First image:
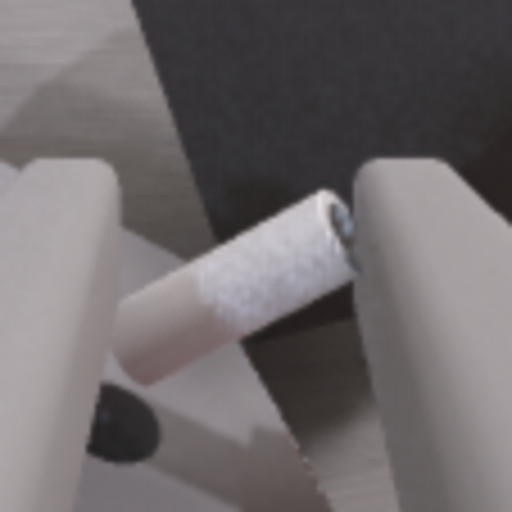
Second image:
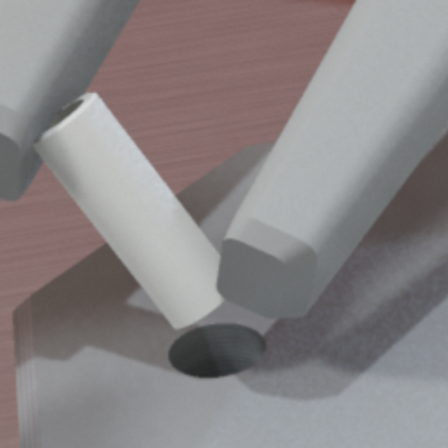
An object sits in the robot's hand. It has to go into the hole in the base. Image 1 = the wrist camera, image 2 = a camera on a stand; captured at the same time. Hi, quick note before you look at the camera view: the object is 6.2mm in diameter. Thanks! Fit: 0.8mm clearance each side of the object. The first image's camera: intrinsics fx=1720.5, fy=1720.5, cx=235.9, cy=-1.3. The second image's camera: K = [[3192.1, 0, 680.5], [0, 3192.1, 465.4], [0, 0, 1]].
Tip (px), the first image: (131, 345)
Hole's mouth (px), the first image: (110, 421)
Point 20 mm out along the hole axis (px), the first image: (211, 215)
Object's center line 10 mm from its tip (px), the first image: (246, 284)
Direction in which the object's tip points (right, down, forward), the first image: [-0.81, 0.49, 0.32]
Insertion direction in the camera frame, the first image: [-0.37, 0.80, 0.47]
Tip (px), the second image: (206, 303)
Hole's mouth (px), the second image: (217, 350)
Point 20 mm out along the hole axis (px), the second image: (184, 131)
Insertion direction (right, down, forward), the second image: [0.04, 0.81, 0.59]
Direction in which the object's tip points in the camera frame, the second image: [0.55, 0.76, 0.35]
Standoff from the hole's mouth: 5.7 mm
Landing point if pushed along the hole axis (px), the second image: (215, 364)
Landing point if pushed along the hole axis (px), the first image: (105, 401)
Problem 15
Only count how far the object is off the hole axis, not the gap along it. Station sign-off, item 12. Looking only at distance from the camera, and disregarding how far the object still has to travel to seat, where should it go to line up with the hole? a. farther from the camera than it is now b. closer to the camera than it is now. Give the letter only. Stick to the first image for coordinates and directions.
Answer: b
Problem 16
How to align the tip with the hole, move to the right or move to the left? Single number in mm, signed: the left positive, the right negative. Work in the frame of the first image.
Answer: -1.0
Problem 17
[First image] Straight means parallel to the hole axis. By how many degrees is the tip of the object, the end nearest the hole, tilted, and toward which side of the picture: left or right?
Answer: 32° to the left
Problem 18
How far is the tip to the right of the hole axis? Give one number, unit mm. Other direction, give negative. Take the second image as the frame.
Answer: -0.3
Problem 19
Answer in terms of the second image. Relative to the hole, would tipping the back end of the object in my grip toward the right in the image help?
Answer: Yes
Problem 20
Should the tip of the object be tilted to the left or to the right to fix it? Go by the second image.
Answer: The tip should be tilted to the left.
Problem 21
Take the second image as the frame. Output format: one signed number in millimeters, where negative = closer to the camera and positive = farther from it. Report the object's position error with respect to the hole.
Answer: -1.9
